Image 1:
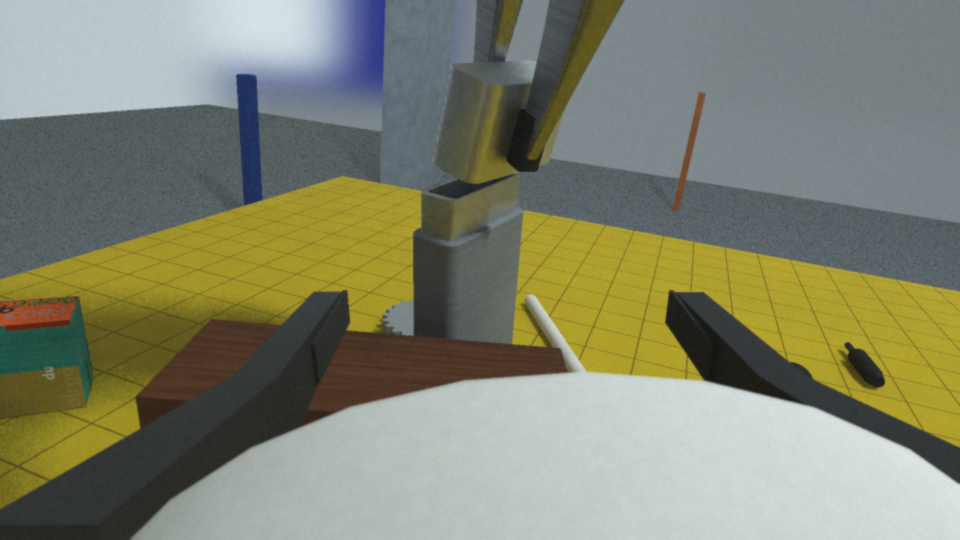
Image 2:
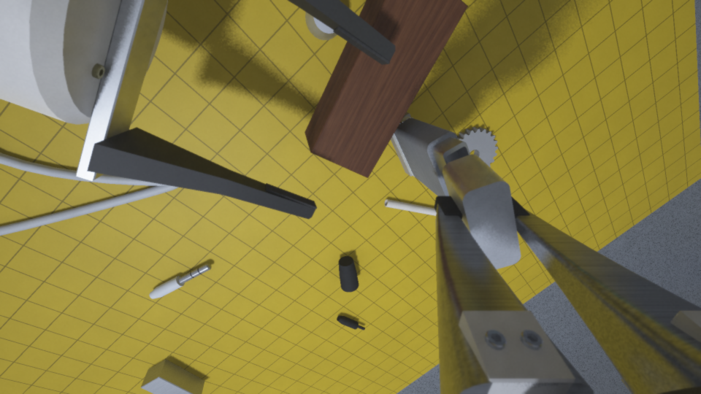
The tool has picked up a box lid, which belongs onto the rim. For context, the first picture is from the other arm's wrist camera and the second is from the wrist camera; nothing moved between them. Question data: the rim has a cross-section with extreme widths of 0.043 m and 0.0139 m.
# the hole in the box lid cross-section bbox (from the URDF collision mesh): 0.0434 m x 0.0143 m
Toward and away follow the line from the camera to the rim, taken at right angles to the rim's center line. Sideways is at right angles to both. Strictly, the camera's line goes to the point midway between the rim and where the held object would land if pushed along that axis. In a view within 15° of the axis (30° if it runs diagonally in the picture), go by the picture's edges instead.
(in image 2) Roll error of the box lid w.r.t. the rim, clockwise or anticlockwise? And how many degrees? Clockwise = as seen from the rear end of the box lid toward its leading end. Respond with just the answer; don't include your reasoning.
5 degrees clockwise

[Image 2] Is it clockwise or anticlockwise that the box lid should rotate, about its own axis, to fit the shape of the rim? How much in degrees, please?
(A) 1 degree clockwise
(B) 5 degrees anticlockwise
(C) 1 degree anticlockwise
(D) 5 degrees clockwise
B

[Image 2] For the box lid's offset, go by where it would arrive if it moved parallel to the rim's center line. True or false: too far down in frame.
True

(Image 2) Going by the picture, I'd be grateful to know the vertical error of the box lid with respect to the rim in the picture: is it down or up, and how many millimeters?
Down, 6.7 mm

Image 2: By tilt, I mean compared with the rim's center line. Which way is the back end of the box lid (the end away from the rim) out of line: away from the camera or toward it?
Toward it

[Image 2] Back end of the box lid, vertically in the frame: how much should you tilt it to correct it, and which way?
11°, up

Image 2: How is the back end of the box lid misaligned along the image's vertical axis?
Tilted down

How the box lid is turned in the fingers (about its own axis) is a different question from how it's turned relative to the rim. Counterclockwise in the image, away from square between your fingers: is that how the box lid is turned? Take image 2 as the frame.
Yes

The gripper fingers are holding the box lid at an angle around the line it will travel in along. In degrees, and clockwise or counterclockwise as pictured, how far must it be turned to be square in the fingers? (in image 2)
23 degrees, clockwise
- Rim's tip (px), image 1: (473, 182)
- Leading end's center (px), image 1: (494, 162)
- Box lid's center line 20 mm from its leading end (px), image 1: (508, 105)
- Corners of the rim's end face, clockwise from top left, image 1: (418, 192), (490, 166), (521, 173), (453, 201)
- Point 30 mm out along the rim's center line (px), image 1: (477, 92)
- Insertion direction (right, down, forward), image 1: [-0.05, 0.90, 0.44]
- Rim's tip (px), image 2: (465, 180)
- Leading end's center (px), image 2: (468, 197)
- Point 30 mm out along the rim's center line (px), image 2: (501, 201)
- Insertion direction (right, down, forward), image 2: [-0.18, -0.40, 0.90]
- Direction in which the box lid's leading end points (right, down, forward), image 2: [0.00, -0.50, 0.87]
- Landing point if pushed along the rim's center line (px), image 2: (462, 192)
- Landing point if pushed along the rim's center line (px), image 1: (493, 181)
